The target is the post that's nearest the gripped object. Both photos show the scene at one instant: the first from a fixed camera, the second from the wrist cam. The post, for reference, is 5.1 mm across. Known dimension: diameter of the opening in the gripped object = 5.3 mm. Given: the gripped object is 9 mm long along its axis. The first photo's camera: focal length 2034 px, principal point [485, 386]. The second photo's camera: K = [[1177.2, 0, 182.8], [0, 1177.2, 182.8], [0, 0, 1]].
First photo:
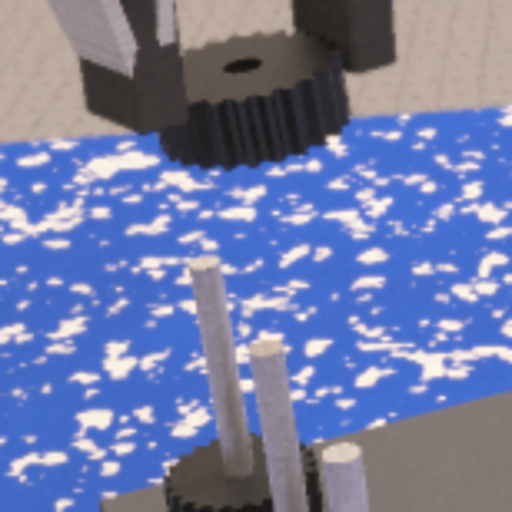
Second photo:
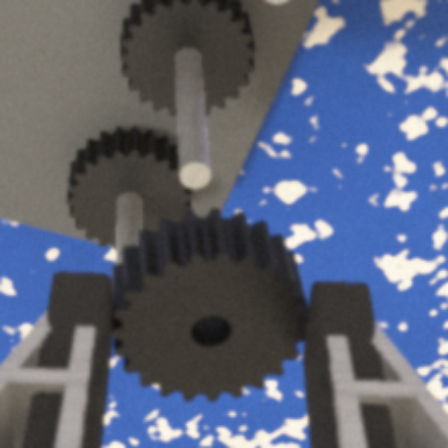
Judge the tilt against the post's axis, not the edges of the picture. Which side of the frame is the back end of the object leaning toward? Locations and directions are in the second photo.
Right
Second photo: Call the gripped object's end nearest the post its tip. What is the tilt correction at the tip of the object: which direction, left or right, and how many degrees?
Right, 3°
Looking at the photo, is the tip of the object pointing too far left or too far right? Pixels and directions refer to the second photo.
It's pointing too far left.
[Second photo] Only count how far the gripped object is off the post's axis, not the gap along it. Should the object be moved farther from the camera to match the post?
Yes
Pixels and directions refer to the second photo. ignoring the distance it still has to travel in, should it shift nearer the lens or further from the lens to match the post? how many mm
further from the lens, 6.1 mm
